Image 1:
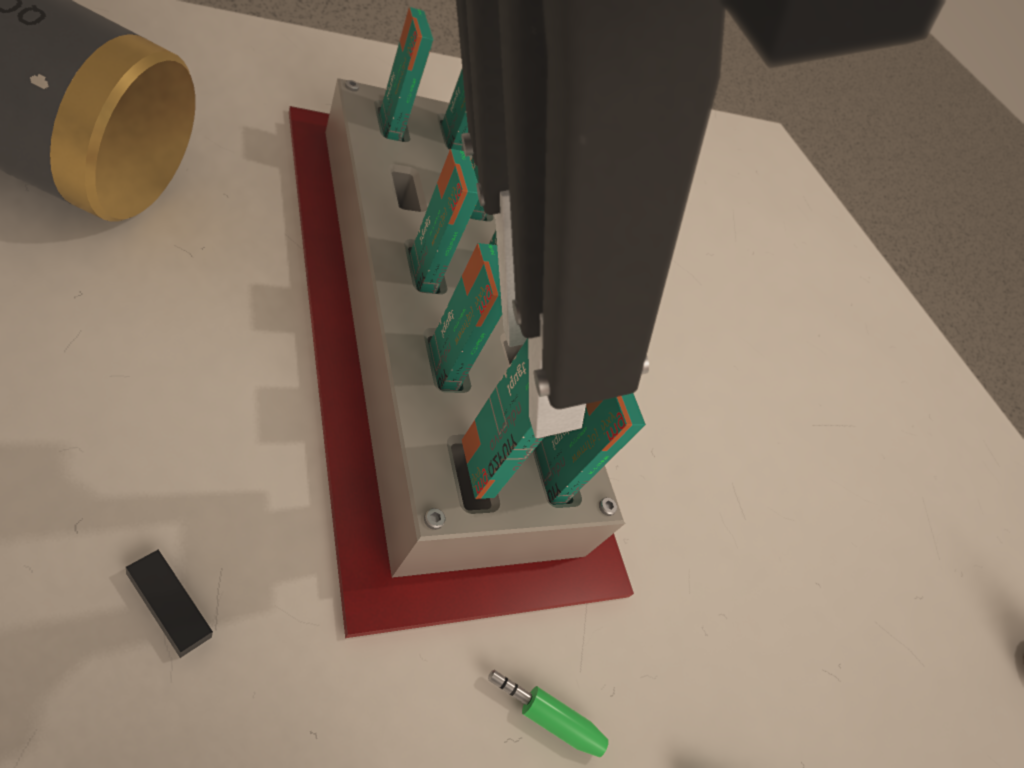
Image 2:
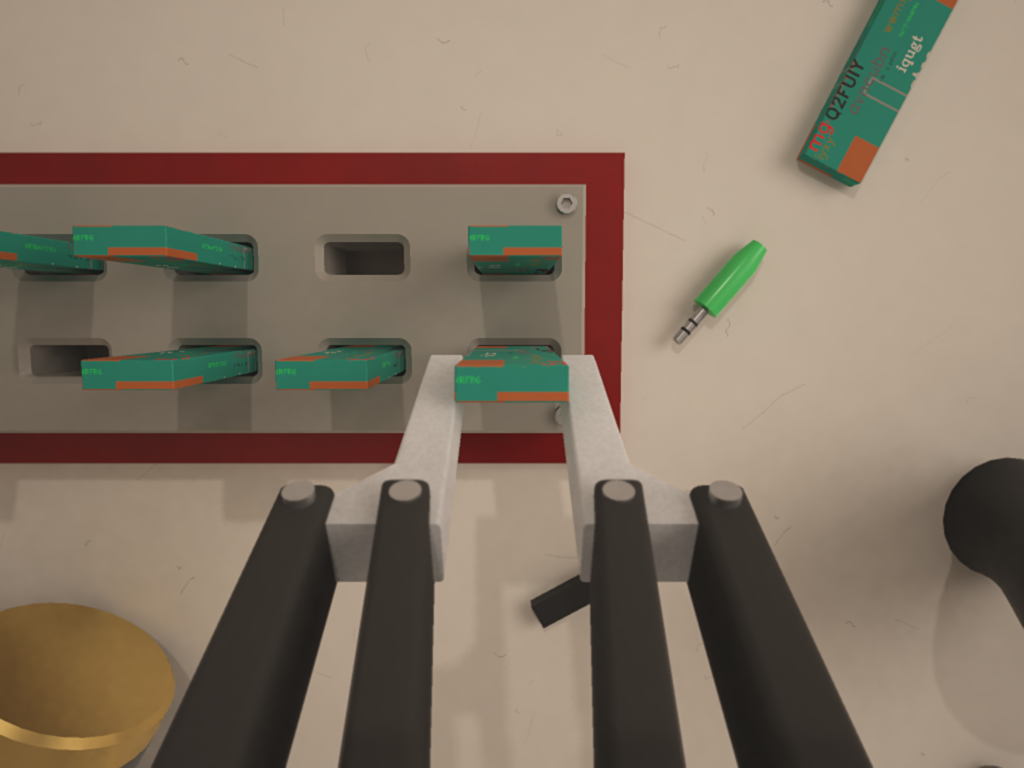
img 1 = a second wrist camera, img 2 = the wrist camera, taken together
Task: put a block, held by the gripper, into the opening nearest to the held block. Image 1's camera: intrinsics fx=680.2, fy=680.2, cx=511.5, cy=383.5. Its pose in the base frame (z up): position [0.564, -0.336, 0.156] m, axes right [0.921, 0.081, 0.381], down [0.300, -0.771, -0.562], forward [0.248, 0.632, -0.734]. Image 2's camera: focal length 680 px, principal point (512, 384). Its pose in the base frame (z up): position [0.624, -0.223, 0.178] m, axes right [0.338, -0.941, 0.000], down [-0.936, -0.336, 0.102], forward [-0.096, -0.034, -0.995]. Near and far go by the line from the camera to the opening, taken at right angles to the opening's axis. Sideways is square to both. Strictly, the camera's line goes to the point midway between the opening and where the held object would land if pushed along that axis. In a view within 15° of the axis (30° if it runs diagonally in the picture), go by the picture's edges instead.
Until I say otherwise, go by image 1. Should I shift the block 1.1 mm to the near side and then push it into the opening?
Yes. It's already straight, so go ahead.
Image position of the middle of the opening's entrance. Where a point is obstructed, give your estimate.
(473, 472)
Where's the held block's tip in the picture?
(477, 468)
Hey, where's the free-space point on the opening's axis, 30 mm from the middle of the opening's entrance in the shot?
(511, 420)
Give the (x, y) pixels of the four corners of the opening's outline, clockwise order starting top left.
(452, 440), (479, 440), (494, 506), (466, 507)
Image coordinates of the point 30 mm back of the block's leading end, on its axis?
(516, 415)
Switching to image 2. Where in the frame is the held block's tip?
(512, 357)
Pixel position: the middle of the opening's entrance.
(514, 361)
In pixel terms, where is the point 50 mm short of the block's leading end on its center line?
(512, 373)
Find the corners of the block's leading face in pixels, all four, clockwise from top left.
(476, 346), (548, 346), (548, 369), (476, 369)
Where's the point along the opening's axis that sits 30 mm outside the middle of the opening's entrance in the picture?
(514, 369)
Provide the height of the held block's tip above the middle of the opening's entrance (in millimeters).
1.6 mm
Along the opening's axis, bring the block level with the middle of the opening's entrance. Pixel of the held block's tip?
(512, 357)
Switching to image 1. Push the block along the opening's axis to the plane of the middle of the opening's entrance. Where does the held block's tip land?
(475, 470)
